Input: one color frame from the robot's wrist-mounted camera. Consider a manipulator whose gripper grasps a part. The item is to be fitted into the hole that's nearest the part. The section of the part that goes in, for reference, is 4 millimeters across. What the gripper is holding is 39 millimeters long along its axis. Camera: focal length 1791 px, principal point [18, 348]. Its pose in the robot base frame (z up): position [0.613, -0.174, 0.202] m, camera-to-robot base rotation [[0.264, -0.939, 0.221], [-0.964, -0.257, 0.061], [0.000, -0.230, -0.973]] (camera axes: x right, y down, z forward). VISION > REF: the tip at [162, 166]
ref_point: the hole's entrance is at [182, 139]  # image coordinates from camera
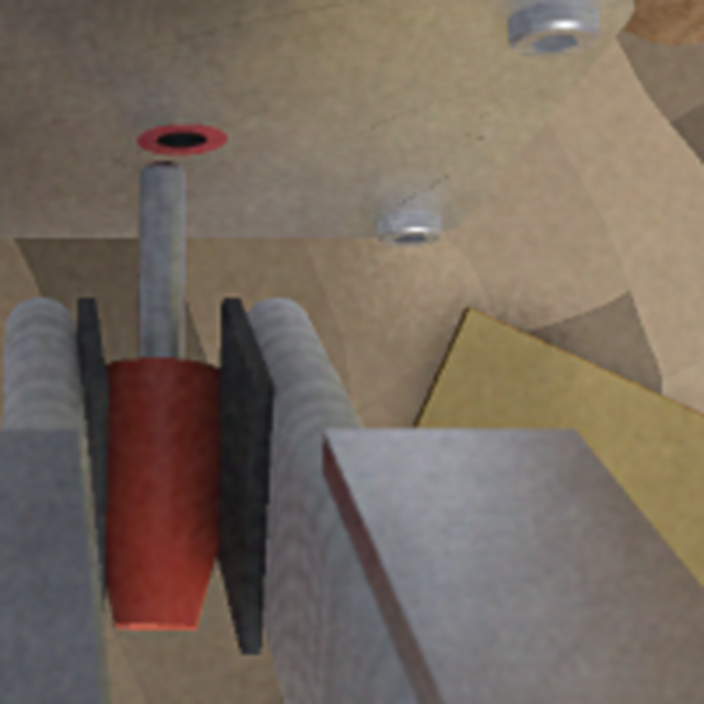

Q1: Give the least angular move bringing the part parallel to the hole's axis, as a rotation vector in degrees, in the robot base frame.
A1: [0, 0, 2]
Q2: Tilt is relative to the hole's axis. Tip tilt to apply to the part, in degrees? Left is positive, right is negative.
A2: +2°
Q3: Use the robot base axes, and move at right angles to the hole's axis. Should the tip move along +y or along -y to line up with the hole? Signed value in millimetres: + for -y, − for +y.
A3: 1.5
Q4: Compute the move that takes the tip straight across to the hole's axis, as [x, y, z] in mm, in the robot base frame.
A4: [0.4, -1.5, 1.5]
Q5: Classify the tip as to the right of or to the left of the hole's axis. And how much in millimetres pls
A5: Left, 1.7 mm
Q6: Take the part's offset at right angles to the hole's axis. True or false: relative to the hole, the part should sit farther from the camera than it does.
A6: False
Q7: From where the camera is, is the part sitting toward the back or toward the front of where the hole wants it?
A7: back
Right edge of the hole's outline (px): [207, 139]
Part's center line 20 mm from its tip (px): [159, 395]
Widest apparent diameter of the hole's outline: 52 px
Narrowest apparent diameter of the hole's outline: 18 px
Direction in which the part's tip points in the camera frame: [0.03, -0.97, 0.23]
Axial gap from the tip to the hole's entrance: 1.9 mm
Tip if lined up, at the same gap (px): [182, 160]
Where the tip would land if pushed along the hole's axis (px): [162, 145]
